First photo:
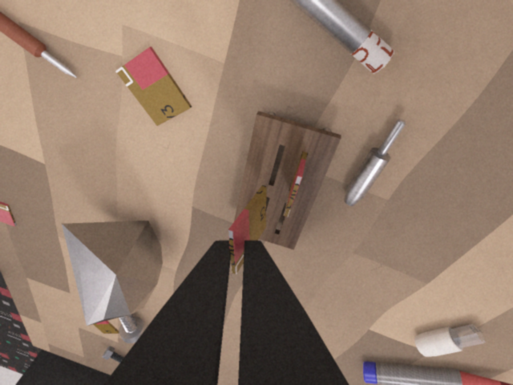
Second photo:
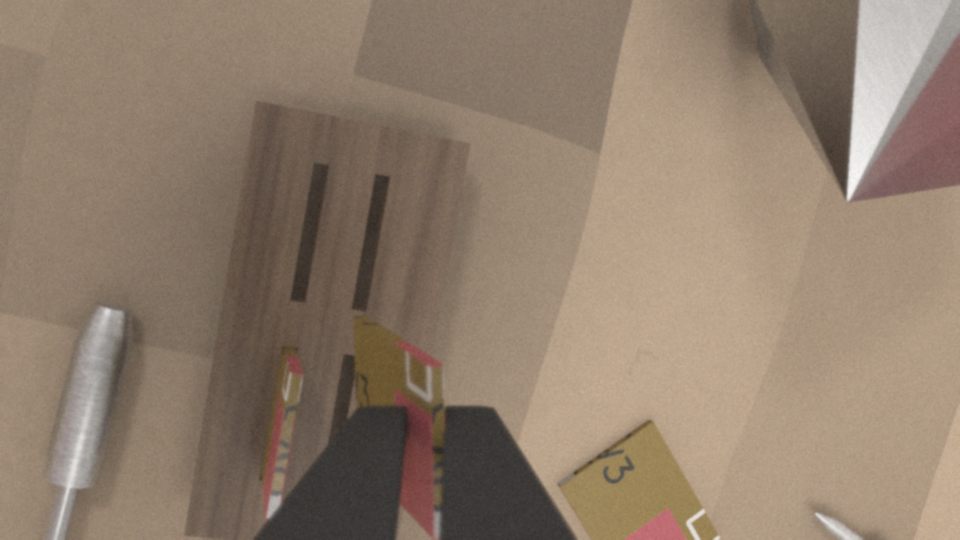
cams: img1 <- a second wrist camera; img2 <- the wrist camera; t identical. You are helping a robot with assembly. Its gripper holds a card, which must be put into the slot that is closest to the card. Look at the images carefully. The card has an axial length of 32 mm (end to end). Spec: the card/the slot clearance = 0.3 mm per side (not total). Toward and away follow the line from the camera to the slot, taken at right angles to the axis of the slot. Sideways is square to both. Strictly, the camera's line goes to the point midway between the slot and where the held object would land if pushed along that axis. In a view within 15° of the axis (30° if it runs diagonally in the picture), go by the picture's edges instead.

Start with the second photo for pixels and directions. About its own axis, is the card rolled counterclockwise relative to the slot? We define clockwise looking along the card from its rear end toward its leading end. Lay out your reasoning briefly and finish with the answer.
Across its leading end, its midline runs from [355, 389] to [367, 387]
Matched to the slot, that would run from [355, 387] to [367, 388]
So it's rolled about 13° counterclockwise
Answer: yes
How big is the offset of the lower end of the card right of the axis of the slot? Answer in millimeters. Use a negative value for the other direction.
5.7
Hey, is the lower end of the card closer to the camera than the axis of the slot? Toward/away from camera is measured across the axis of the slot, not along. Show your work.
The second photo: leading end at [361, 388], slot at [339, 421]
The first photo: leading end at [264, 206], slot at [276, 166]
Let g be the gap along the axis, d the offset away from the second photo's camera, and s the offset to the right in the second photo
s ≈ 5.7 mm
In the second photo it looks -3.5 mm out along the axis: 0.29 g + 0.95 d - 0.05 s = -3.5
In the first photo it looks 19.4 mm out along the axis: 0.57 g - 0.67 d + 0.47 s = 19.4
Solving: g = 18.7 mm, d = -9.1 mm
Answer: yes
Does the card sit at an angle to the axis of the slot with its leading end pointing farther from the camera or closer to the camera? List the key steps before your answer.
Leading end at [361, 388]
30 mm back along its center line: [432, 448]
If it were straight, that would be at [391, 443]
The difference has a component of 24.7 px farther from the camera
At about 7.15 px/mm, that's 24.7 / 7.15 = 3.5 mm
Its rear end leans asin(3.5 / 30) = 7° that way, so its leading end points closer to the camera
Answer: closer
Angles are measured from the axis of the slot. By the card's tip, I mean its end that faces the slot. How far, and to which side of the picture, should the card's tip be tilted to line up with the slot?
9° to the right
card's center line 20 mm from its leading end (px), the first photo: [245, 234]
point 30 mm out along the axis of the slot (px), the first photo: [263, 206]
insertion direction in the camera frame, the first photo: [0.23, -0.61, 0.76]
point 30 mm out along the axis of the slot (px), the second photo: [360, 475]
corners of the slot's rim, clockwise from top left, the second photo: [343, 354], [358, 356], [335, 487], [320, 486]
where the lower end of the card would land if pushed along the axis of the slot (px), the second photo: [348, 363]
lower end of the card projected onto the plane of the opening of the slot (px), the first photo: [272, 183]
